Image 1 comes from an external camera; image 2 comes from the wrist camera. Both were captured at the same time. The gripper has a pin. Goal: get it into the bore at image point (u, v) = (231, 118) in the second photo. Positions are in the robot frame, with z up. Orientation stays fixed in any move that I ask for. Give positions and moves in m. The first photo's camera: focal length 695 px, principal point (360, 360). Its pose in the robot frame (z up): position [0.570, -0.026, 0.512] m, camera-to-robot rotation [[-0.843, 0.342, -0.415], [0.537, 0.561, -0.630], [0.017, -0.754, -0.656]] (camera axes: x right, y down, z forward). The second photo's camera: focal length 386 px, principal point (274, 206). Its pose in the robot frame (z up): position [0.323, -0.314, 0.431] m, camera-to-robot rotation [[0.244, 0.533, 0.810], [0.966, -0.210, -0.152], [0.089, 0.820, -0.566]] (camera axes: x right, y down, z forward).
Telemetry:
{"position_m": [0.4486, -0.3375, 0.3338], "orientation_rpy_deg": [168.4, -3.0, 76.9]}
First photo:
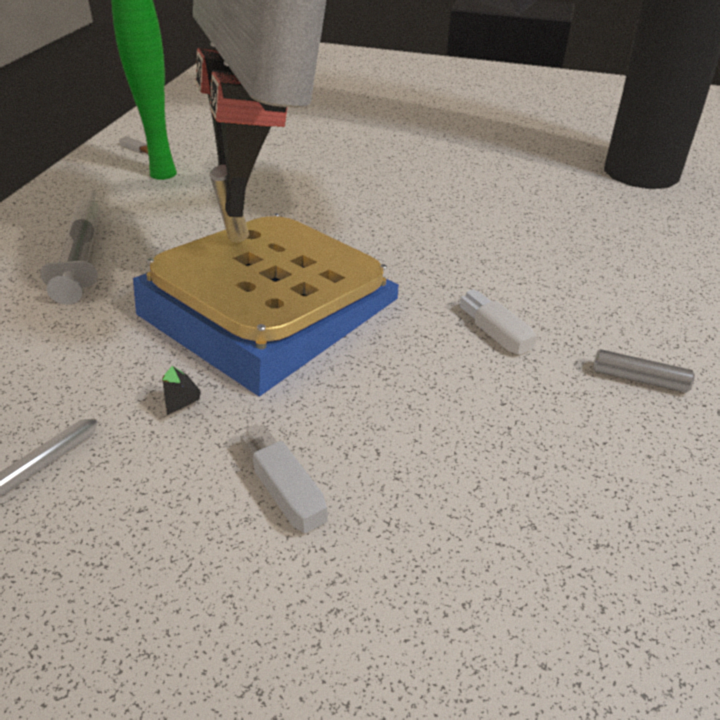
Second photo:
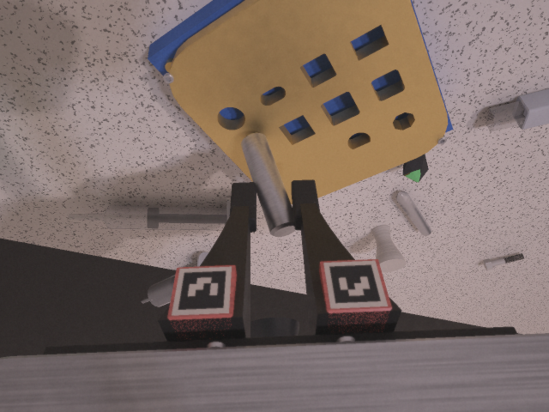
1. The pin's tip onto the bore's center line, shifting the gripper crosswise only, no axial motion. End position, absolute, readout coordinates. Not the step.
[0.4382, -0.3441, 0.3324]

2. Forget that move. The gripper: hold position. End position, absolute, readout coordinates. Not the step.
[0.4486, -0.3375, 0.3338]
